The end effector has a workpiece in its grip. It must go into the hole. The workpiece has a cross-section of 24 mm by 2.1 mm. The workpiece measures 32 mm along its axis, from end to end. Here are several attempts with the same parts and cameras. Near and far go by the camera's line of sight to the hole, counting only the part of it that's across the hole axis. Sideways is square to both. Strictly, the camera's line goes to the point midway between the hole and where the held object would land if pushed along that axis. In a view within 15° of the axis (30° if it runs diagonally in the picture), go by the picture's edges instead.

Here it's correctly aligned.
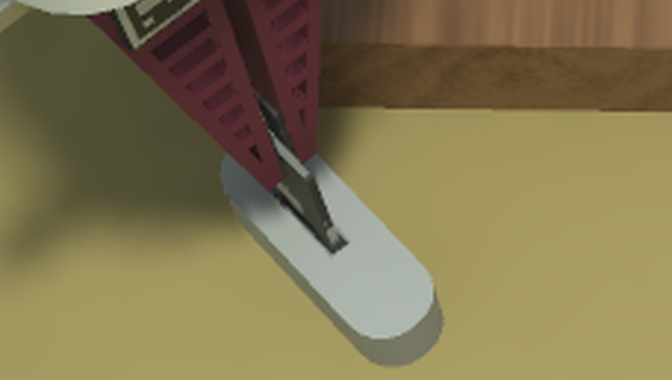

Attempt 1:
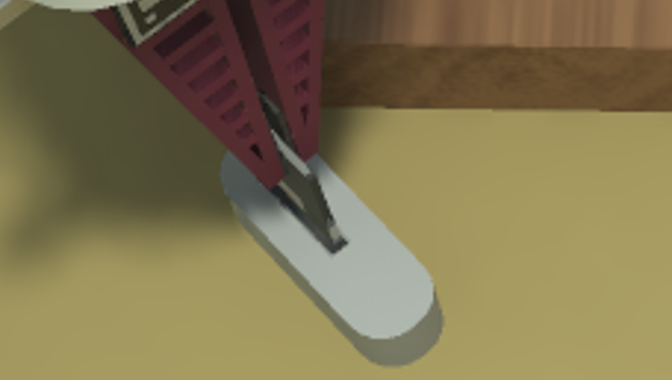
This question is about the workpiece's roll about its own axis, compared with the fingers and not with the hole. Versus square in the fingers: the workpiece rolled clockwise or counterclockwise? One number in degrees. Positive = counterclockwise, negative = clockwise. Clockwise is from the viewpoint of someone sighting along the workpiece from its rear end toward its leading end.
0
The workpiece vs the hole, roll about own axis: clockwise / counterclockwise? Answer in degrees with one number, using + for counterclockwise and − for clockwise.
0
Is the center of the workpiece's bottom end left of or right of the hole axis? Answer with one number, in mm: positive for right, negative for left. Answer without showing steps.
0.6

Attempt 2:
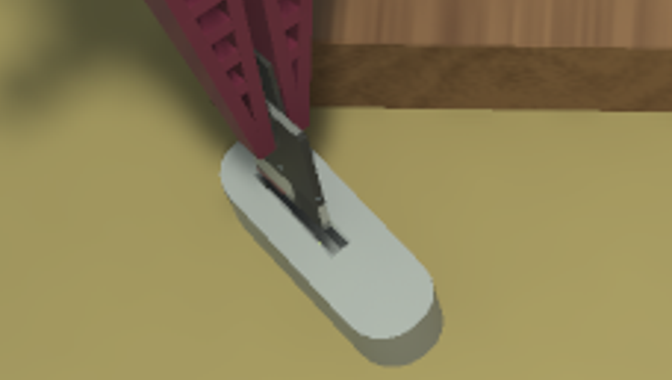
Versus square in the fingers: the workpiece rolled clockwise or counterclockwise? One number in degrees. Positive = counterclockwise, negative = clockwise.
0
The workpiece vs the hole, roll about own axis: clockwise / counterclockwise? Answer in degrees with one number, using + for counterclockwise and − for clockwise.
2
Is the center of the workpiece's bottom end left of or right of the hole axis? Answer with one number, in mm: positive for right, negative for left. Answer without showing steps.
-0.8

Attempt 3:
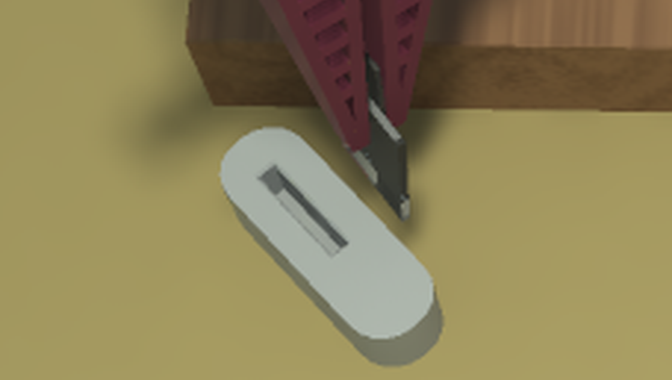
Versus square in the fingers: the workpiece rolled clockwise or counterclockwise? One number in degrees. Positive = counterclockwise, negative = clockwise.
-2
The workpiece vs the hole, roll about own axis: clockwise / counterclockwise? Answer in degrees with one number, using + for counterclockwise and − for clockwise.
-5
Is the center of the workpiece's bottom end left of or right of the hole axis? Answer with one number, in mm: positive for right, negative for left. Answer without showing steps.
17.4

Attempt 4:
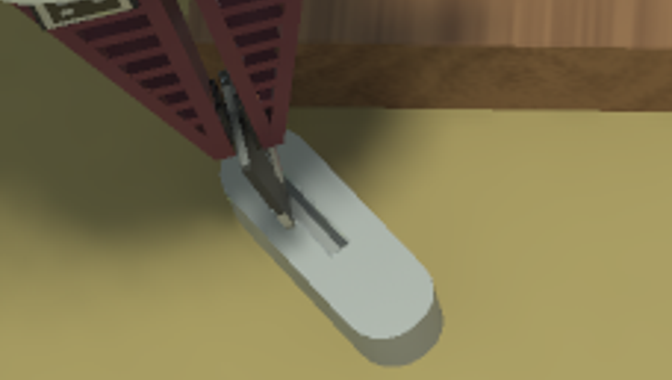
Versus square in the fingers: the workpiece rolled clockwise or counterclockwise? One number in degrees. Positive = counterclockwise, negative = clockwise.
0
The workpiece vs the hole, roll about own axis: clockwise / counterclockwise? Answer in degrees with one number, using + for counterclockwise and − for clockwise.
-26
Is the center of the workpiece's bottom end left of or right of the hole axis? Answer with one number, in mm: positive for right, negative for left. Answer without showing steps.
-2.3

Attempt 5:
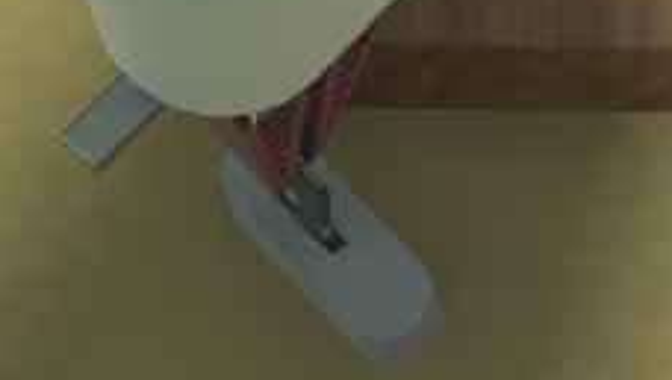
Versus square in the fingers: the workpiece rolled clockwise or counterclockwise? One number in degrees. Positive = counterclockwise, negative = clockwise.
-13
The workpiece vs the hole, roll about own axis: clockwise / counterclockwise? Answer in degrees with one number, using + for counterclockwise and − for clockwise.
-4
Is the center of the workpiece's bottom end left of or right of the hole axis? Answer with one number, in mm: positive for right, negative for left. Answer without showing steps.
-0.8

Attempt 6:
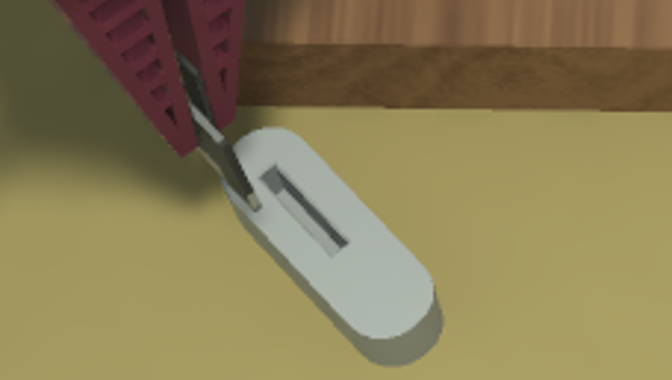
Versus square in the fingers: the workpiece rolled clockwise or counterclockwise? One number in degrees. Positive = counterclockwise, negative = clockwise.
0
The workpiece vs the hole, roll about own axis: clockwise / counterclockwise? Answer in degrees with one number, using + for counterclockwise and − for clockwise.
0
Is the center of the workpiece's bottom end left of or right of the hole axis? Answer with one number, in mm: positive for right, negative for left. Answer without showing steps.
-12.6

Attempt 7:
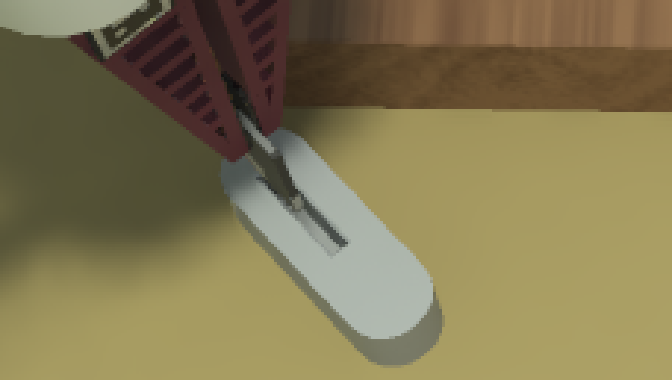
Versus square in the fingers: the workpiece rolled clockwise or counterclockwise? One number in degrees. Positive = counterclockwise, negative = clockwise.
0
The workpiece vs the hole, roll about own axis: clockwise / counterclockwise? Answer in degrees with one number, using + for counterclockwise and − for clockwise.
0
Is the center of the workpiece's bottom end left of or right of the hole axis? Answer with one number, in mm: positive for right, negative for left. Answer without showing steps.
-4.4
